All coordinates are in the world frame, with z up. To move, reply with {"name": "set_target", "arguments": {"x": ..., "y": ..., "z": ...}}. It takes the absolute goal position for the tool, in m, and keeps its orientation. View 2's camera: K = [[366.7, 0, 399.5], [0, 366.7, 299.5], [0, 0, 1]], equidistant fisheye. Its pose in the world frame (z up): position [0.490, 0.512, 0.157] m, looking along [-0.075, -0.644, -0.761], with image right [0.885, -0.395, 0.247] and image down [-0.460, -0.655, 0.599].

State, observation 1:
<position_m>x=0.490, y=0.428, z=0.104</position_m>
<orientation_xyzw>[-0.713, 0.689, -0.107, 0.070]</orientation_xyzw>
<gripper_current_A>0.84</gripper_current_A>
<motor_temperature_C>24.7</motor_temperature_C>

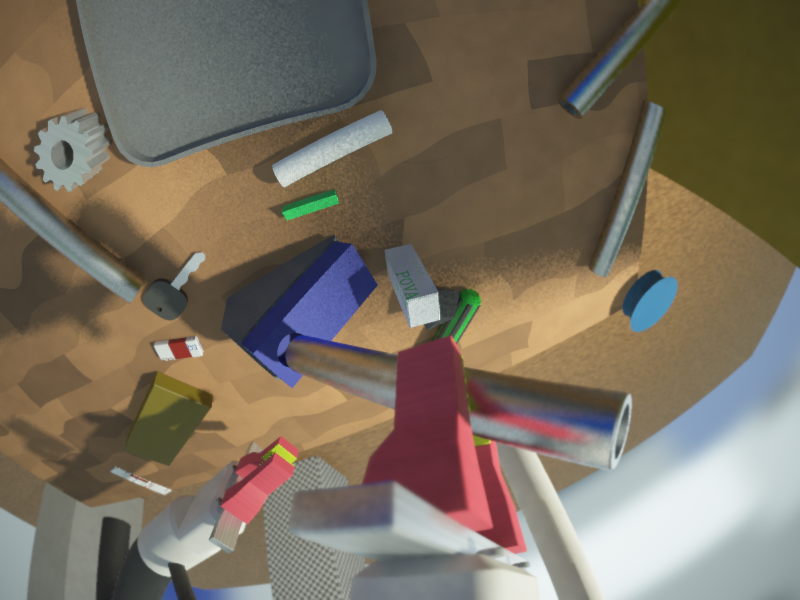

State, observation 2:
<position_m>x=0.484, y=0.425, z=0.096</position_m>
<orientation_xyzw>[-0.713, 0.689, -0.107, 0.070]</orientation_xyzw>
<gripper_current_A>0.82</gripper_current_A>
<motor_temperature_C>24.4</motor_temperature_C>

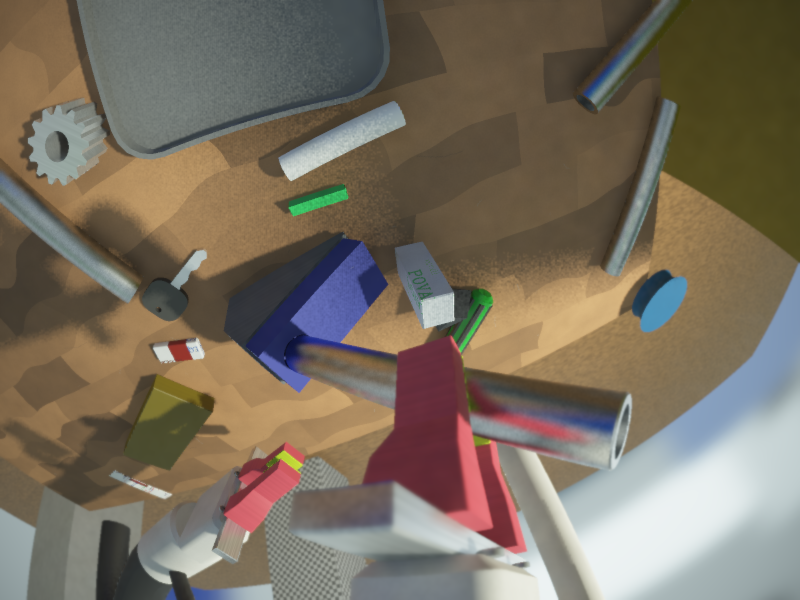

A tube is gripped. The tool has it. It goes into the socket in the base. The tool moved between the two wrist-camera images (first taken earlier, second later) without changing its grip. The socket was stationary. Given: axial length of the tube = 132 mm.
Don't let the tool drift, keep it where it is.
{"name": "set_target", "arguments": {"x": 0.484, "y": 0.425, "z": 0.096}}

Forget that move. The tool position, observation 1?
x=0.490, y=0.428, z=0.104

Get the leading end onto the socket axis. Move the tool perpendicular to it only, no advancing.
{"name": "set_target", "arguments": {"x": 0.484, "y": 0.425, "z": 0.096}}
